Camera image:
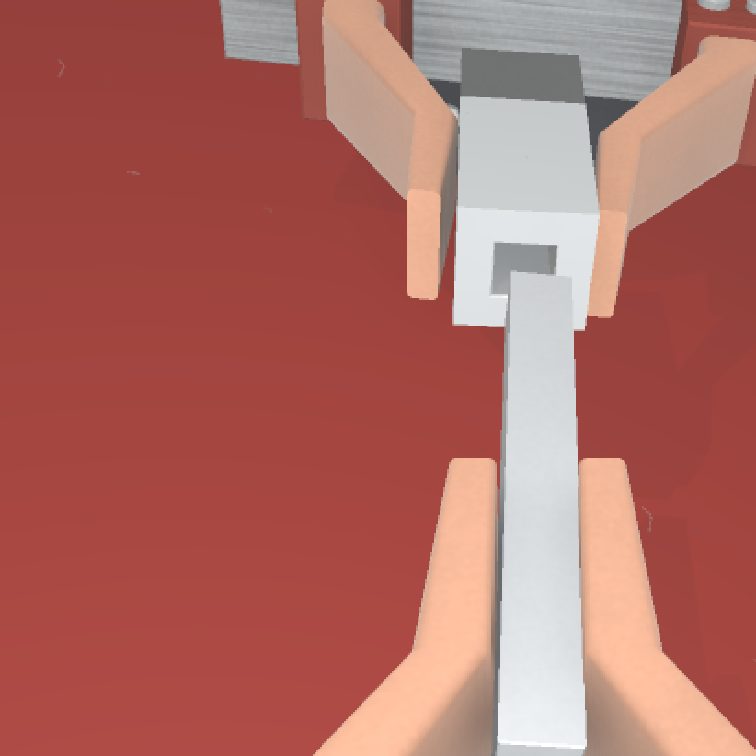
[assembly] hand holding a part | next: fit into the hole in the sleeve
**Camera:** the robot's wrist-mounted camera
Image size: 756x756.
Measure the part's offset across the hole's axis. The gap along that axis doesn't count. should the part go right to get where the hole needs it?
no
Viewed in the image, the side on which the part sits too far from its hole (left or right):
Right
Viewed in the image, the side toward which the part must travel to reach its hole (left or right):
Left
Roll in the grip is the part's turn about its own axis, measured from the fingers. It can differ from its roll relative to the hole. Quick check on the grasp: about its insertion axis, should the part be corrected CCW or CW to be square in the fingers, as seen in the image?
CCW
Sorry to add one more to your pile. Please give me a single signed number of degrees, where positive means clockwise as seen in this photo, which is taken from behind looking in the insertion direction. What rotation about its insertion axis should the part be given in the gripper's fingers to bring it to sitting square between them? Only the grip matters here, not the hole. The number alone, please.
-6.3
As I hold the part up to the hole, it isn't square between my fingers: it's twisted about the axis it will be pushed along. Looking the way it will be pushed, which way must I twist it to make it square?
Counterclockwise
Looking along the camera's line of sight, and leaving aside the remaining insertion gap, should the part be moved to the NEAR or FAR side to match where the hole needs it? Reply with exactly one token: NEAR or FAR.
FAR
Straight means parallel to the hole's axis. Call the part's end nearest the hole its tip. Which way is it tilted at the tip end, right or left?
right
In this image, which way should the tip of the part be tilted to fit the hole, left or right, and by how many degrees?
Left, 2.0 degrees
